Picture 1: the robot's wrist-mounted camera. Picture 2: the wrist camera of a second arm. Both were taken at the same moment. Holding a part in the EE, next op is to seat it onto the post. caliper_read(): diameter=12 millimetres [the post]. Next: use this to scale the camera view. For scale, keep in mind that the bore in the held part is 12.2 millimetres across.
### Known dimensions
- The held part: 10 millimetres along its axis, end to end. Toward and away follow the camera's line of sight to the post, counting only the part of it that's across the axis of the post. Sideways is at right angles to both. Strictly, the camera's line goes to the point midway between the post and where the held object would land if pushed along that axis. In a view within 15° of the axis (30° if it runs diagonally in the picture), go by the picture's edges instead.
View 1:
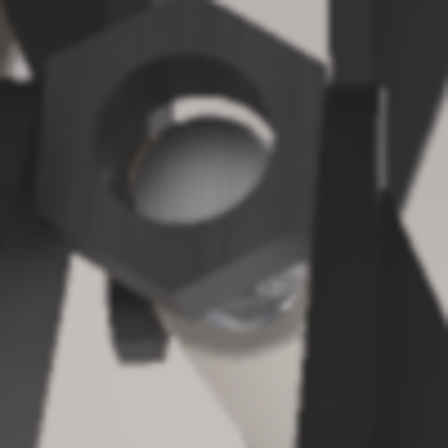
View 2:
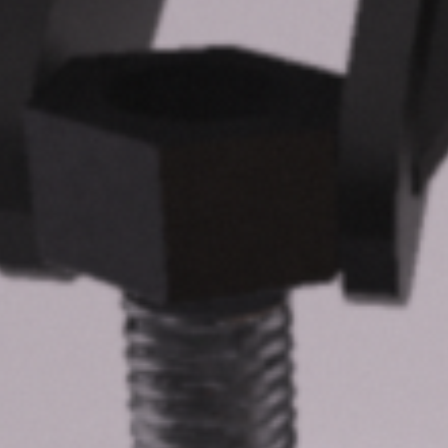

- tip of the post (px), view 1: (205, 185)
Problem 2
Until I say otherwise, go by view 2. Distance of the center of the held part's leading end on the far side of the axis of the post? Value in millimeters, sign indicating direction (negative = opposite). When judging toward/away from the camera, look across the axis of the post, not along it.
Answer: 0
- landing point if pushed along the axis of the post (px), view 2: (207, 281)
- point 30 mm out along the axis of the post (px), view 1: (149, 56)
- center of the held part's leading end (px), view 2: (205, 242)
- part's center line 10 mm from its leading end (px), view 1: (183, 137)
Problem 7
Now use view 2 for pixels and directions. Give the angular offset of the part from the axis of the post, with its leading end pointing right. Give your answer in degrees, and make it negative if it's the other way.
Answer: 0
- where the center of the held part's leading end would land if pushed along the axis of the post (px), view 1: (204, 185)
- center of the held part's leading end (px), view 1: (200, 176)
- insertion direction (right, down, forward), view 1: [-0.08, 0.33, 0.94]
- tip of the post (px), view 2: (206, 281)
